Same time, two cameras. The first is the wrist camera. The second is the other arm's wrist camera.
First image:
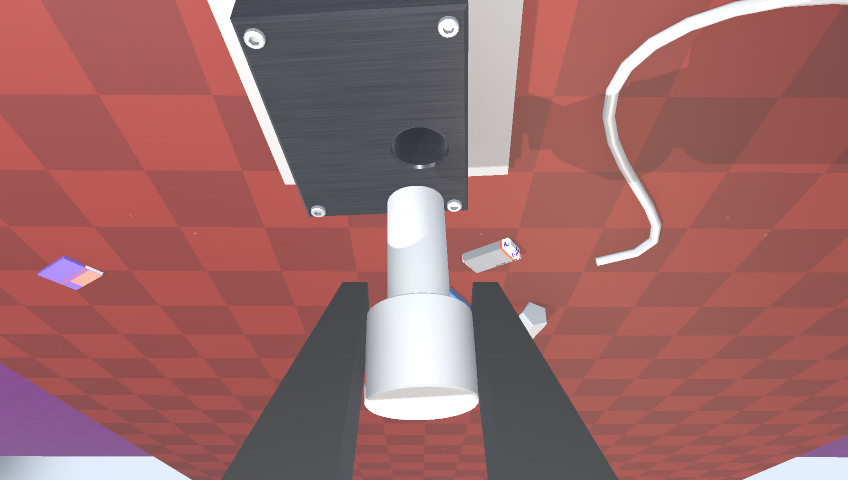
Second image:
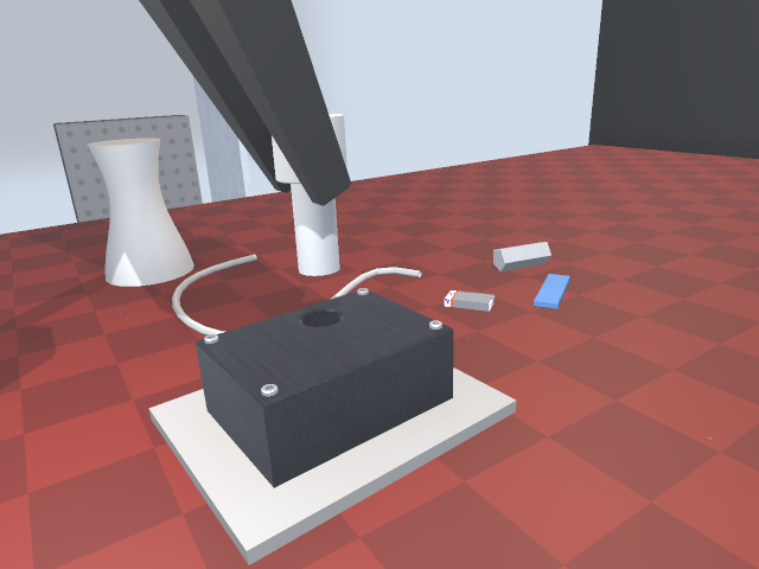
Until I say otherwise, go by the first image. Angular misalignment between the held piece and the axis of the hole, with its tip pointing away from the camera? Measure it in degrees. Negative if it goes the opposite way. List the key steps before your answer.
Tip at [415, 203]
50 mm back along its center line: [420, 349]
If it were straight, that would be at [414, 348]
The difference has a component of 1.4 px away from the camera
At about 1.46 px/mm, that's 1.4 / 1.46 = 1.0 mm
Its rear end leans asin(1.0 / 50) = 1° that way, so its tip points toward the camera
Final answer: -1

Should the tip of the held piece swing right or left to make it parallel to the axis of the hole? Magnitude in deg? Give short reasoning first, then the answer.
Tip at [415, 203]
50 mm back along its center line: [420, 349]
If it were straight, that would be at [414, 348]
The difference has a component of 5.7 px right
At about 3.65 px/mm, that's 5.7 / 3.65 = 1.6 mm
Its rear end leans asin(1.6 / 50) = 2° that way, so its tip points left
Final answer: right, 2 degrees
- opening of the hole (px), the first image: [419, 148]
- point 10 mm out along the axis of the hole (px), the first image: [419, 170]
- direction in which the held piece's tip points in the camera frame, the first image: [-0.03, -0.84, 0.55]
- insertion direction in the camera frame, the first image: [0.00, -0.83, 0.56]
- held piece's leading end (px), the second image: [319, 269]
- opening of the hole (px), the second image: [321, 317]
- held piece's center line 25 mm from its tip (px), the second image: [314, 213]
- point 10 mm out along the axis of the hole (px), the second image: [319, 297]
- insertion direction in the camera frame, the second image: [0.04, 0.93, 0.36]
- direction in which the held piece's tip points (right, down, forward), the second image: [0.04, 0.94, 0.33]
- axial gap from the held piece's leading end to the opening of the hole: 23.6 mm
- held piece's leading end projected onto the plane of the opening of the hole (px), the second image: [323, 317]
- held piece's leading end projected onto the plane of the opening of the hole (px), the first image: [416, 149]

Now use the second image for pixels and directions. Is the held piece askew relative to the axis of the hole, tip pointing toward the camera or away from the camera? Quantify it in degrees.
toward, 2 degrees

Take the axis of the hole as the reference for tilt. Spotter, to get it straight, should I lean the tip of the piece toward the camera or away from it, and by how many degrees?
Away from the camera, 2°

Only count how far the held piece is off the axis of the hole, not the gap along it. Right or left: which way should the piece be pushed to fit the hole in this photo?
It should be pushed to the left.

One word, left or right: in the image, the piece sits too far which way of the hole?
right
